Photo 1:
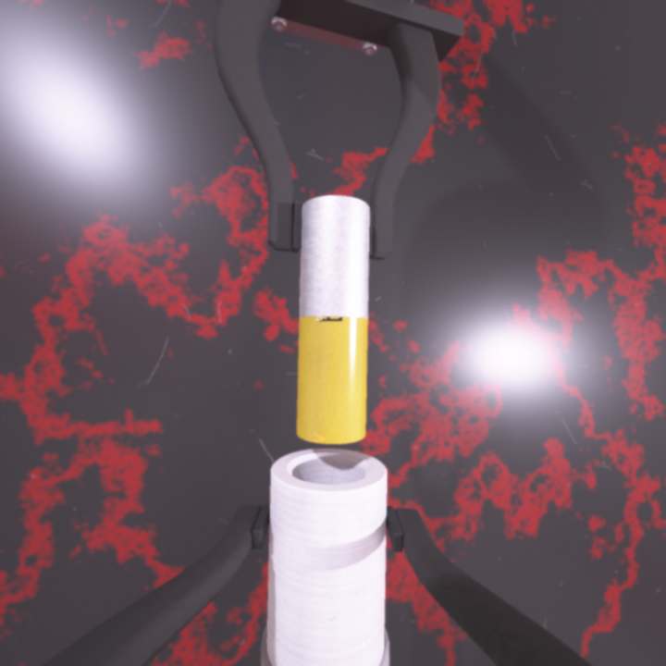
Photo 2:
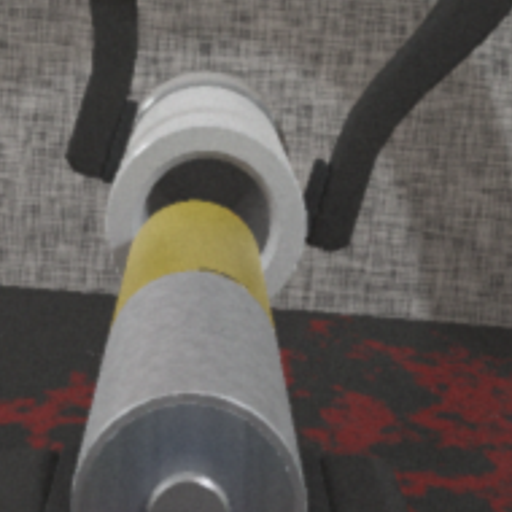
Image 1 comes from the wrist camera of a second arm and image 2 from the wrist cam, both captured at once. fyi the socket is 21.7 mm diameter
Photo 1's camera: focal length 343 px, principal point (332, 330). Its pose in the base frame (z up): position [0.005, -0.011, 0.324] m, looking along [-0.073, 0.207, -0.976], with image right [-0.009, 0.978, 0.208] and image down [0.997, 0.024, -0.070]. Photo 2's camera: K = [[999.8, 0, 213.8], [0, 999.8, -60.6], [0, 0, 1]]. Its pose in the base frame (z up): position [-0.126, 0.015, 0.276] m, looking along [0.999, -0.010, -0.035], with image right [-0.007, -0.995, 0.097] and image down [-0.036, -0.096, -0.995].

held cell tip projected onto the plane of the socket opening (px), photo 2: (194, 252)
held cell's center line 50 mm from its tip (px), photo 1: (334, 272)
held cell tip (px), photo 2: (194, 267)
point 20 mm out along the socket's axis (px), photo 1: (330, 398)
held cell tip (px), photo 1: (331, 434)
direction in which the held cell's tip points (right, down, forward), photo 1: [-0.02, 1.00, -0.02]
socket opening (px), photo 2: (205, 224)

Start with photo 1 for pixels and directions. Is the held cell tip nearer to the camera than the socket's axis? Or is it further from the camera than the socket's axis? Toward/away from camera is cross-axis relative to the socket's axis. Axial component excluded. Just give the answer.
further
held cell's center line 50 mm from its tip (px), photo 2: (190, 409)
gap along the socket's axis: 8 mm
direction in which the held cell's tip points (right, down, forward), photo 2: [-0.01, 0.02, 1.00]
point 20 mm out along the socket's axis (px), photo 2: (206, 261)
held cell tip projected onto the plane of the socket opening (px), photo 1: (330, 460)
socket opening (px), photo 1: (329, 466)
